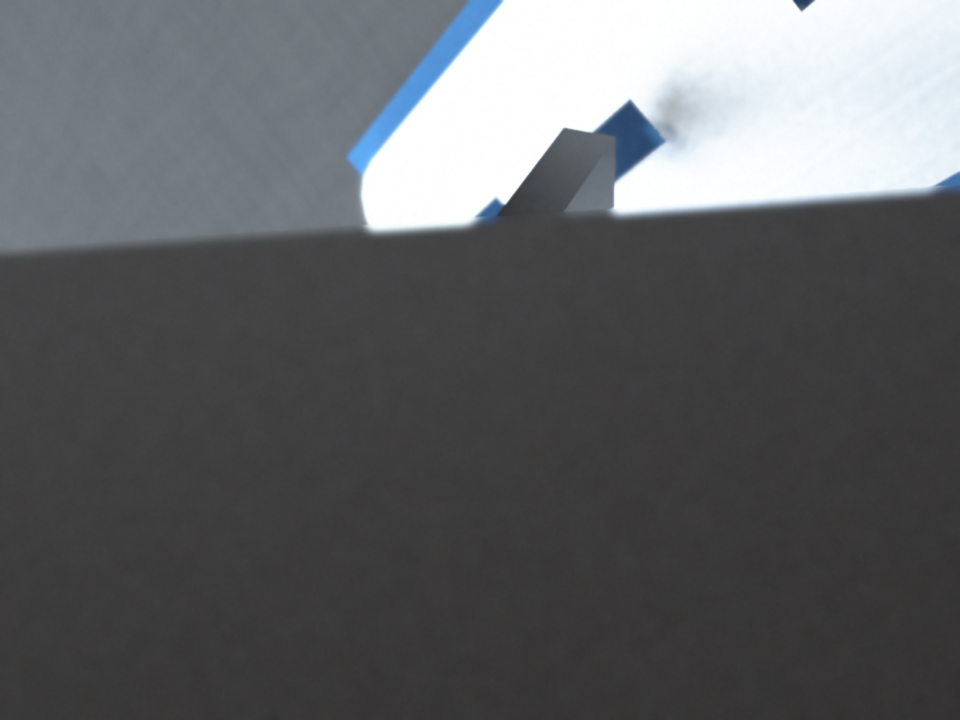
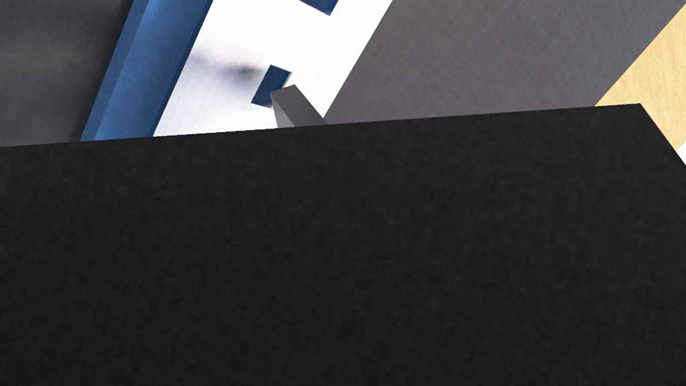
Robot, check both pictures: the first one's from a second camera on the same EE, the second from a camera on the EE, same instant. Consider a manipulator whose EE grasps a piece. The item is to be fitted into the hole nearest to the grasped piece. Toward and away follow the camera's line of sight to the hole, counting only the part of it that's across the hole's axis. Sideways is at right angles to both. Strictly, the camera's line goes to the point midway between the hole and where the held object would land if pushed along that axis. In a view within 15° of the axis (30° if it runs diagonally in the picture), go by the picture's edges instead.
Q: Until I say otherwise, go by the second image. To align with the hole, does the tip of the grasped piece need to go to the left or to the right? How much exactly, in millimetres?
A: right, 0.6 mm

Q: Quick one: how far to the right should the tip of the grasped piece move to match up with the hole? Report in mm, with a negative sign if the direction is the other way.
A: 0.6

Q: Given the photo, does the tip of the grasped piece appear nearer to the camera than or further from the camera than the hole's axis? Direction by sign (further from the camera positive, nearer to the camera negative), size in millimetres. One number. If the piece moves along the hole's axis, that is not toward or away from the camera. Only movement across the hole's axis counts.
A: 0.3

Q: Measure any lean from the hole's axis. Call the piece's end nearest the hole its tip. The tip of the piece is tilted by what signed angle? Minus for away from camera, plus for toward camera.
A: -8°

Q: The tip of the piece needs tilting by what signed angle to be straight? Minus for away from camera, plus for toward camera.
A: +8°

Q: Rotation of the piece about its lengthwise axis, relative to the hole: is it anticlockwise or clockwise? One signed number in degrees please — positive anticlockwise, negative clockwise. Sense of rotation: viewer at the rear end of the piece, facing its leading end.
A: 41

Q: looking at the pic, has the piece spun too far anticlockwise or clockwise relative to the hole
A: anticlockwise

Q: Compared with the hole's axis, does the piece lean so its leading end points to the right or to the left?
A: right

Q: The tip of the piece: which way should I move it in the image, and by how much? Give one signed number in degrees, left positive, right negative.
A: 4°
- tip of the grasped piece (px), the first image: x=590, y=168
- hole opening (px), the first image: x=618, y=145
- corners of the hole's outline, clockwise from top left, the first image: x=574, y=147, x=628, y=99, x=664, y=143, x=608, y=187
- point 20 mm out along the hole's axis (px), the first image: x=531, y=220
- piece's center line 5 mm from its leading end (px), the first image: x=574, y=191
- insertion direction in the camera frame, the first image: [0.57, -0.55, 0.61]
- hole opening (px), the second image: x=271, y=88
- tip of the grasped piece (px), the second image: x=285, y=105
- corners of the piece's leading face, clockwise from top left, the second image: x=269, y=91, x=294, y=83, x=300, y=118, x=277, y=127
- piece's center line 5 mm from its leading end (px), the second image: x=293, y=116
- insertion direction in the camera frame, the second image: [-0.57, -0.62, 0.55]
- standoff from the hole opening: 7.4 mm
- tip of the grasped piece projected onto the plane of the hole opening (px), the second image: x=270, y=90
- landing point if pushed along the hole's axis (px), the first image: x=621, y=141

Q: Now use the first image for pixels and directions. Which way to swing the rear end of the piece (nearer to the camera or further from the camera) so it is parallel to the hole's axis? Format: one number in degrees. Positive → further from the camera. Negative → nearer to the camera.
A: 1

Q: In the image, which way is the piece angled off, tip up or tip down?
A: Tip up

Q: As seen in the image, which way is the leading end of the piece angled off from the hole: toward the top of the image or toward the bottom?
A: top
